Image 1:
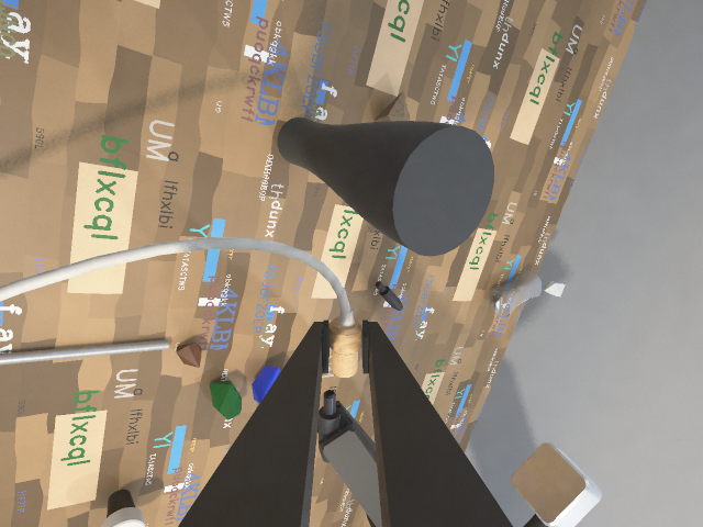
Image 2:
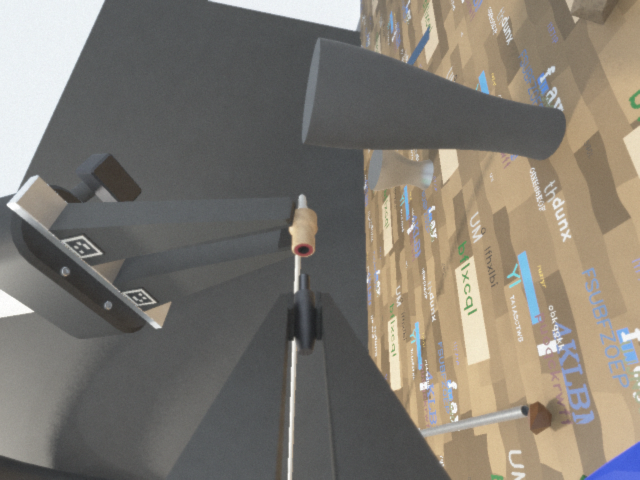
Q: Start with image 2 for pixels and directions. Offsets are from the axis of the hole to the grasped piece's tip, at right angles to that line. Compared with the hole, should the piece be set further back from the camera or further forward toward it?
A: Further forward

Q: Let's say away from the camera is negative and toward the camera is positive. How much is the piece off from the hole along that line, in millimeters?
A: -6.3 mm

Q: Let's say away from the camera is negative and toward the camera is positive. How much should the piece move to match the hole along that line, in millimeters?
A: +6.3 mm
